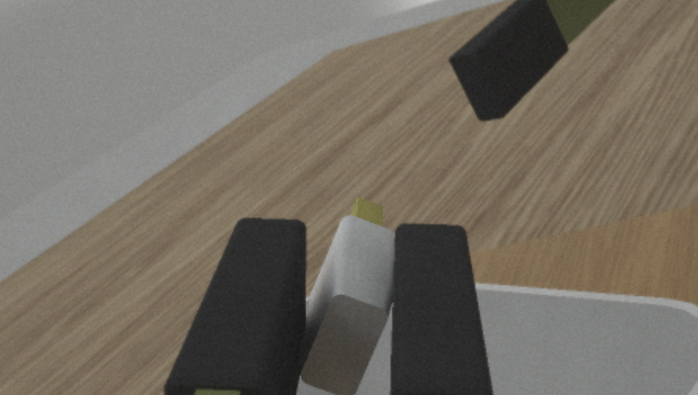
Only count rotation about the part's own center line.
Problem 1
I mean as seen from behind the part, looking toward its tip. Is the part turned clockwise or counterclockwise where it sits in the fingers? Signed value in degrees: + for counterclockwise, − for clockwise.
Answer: -20
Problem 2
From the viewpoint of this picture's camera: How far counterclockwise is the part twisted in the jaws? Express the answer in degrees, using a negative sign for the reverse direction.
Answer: -20
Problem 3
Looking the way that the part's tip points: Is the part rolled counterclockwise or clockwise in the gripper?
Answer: clockwise
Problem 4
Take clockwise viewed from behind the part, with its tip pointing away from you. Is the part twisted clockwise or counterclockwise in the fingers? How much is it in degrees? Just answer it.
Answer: clockwise, 20°
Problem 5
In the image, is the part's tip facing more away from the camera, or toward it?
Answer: away
